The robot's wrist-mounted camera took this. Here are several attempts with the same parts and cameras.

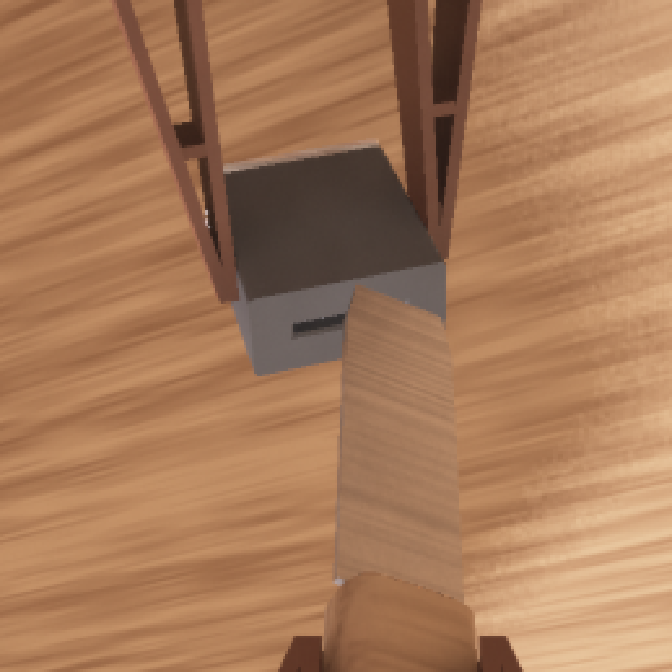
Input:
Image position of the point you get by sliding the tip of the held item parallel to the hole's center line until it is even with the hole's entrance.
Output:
(382, 269)
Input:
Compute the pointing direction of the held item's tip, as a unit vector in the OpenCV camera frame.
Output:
[0.01, -0.60, 0.80]

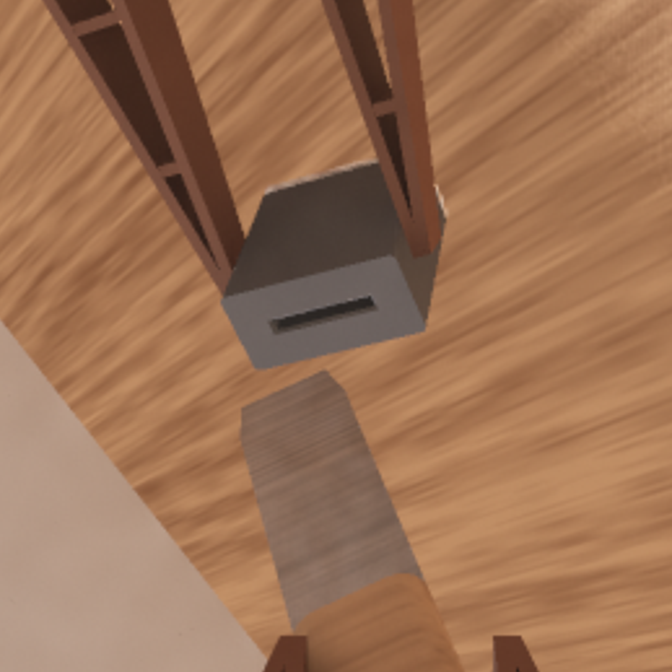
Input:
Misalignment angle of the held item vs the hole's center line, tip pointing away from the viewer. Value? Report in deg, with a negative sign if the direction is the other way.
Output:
14
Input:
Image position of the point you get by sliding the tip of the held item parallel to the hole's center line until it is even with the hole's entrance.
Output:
(308, 311)
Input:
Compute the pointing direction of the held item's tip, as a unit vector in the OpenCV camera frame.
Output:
[-0.23, -0.39, 0.89]

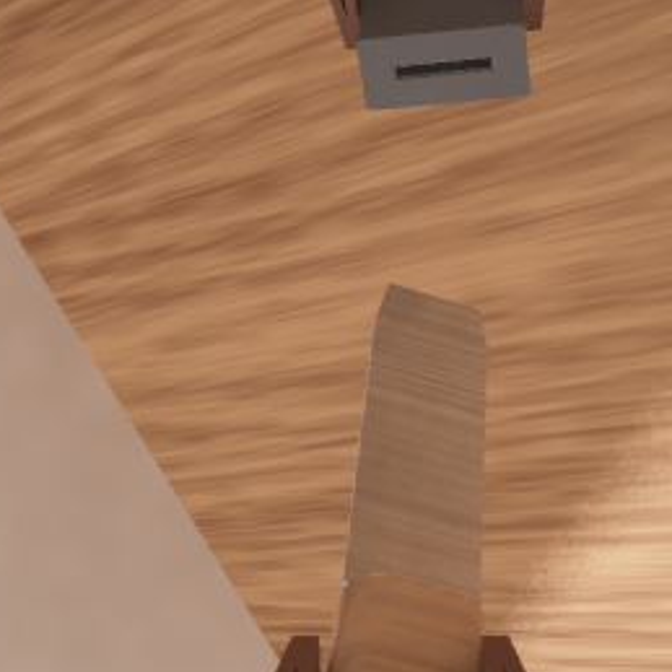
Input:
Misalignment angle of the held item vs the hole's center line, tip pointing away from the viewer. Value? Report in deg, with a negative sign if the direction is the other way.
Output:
-1
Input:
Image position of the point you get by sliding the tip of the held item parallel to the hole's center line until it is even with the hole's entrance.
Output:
(435, 57)
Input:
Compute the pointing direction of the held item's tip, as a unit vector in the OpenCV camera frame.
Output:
[0.08, -0.61, 0.79]

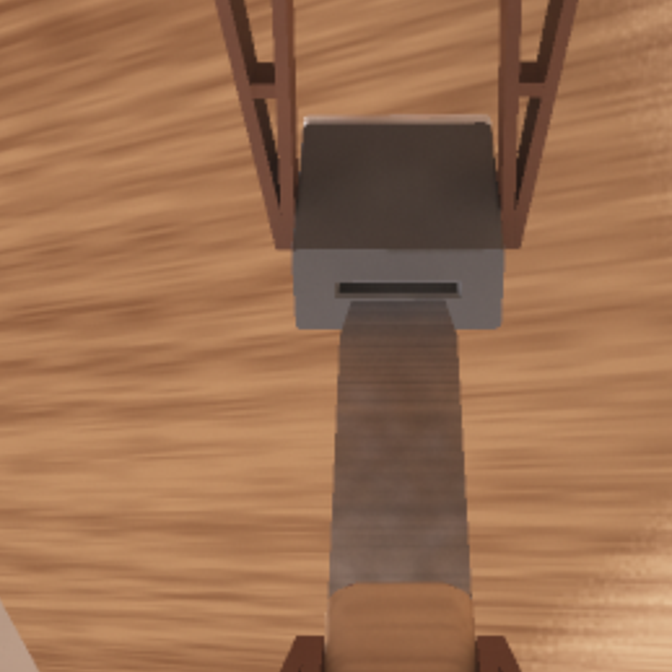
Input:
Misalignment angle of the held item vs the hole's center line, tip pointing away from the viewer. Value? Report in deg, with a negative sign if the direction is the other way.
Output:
0
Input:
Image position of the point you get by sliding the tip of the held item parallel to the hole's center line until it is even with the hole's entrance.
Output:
(398, 290)
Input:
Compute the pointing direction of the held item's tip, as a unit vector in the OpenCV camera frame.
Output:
[0.01, -0.60, 0.80]

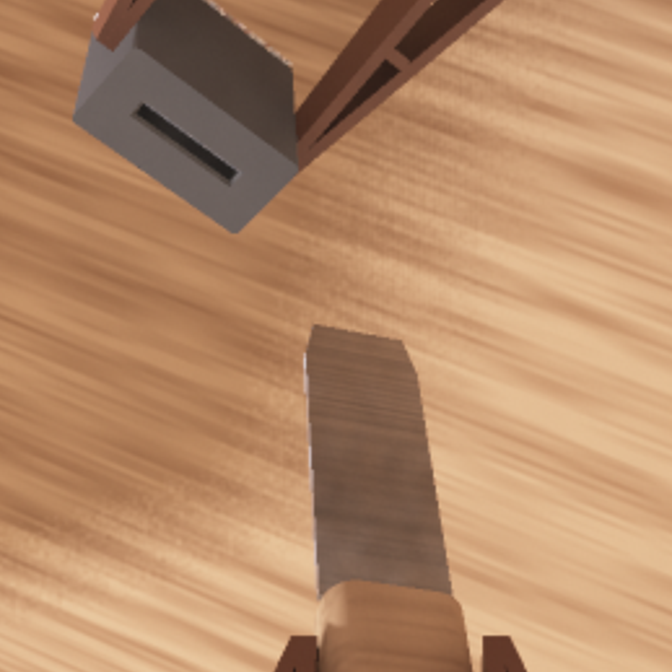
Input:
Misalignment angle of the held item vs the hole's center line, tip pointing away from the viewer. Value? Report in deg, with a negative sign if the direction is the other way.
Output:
0
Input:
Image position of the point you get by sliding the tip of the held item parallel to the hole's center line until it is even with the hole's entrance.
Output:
(351, 279)
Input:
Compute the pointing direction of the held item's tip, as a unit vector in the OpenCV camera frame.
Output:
[-0.08, -0.52, 0.85]

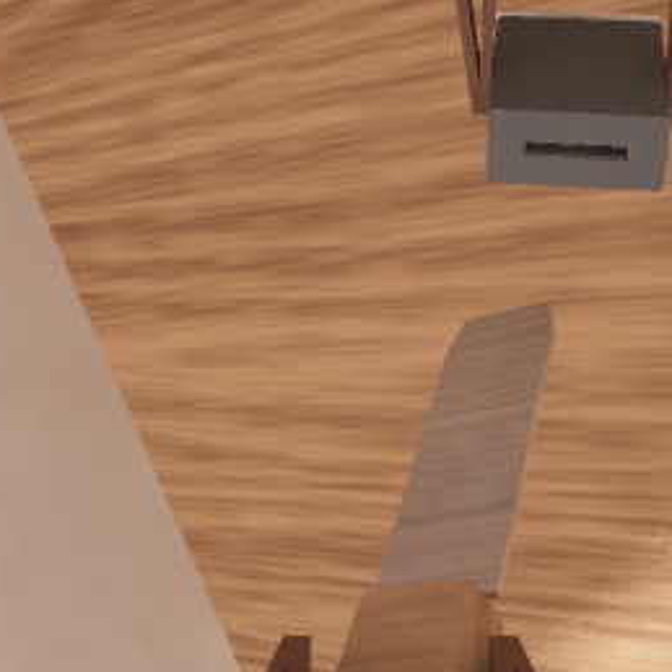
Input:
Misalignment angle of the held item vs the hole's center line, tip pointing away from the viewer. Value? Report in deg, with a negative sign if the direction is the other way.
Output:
1
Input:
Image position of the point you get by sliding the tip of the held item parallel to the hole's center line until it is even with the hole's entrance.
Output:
(519, 131)
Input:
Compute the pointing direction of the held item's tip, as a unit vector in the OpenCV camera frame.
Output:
[0.23, -0.58, 0.78]

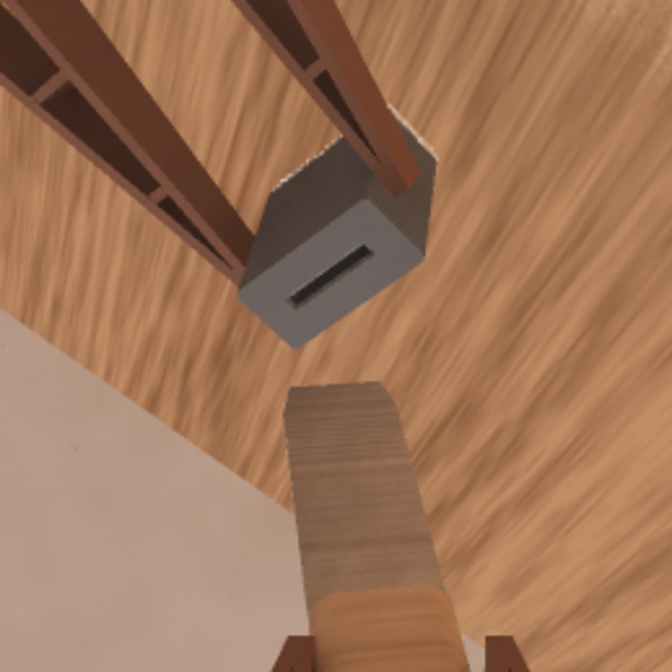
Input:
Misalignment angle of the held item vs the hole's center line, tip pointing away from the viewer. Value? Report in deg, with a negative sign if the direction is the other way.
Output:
10
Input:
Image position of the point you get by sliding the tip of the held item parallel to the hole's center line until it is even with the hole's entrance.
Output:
(357, 273)
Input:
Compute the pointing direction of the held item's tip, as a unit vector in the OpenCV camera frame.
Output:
[-0.12, -0.39, 0.91]

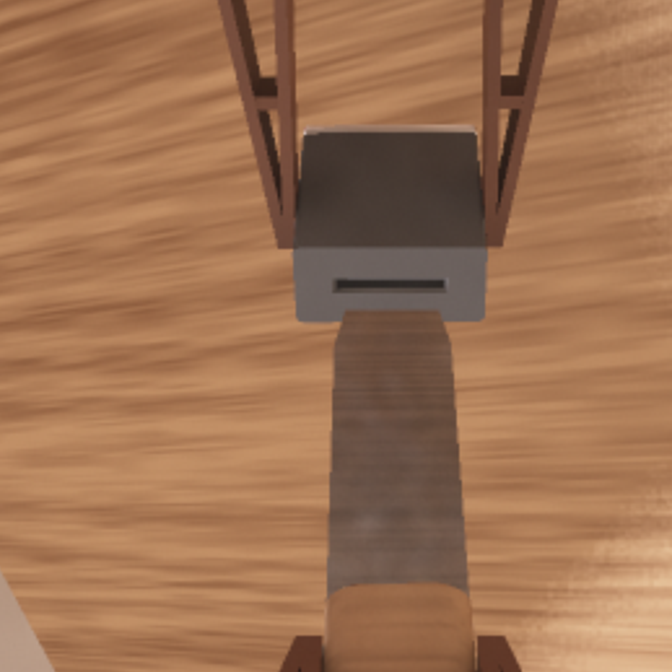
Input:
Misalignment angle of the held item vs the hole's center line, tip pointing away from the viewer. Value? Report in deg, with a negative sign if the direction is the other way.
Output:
1
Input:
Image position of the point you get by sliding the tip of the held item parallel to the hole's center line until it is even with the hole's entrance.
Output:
(391, 236)
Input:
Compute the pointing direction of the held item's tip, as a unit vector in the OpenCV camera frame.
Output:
[-0.01, -0.57, 0.82]
